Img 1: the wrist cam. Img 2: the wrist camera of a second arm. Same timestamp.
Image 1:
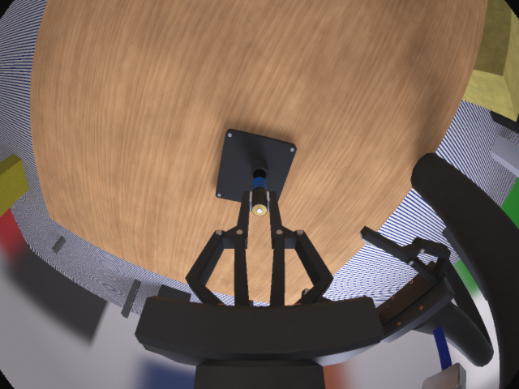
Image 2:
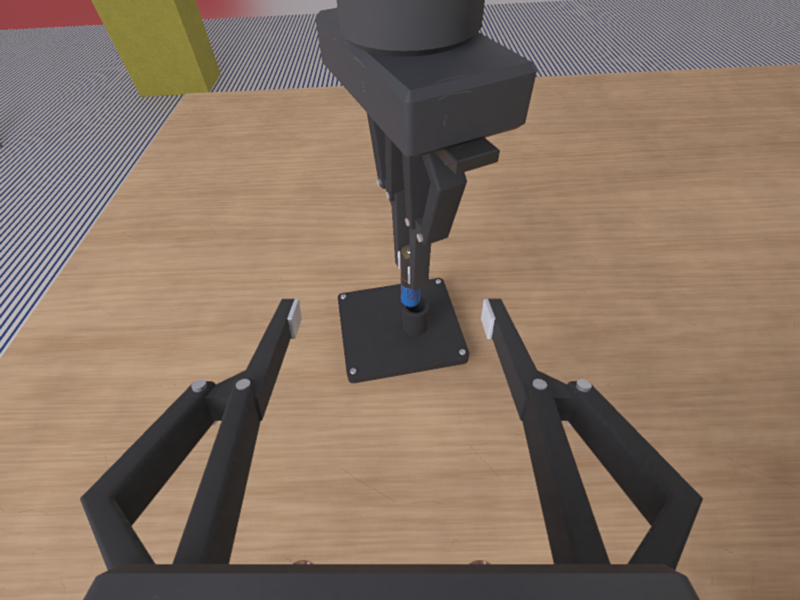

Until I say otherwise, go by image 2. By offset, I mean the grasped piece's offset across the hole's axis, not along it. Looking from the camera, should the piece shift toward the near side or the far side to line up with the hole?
Far side

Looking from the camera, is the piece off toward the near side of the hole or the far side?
Near side

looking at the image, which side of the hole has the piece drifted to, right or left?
left

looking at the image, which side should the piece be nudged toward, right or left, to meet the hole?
right
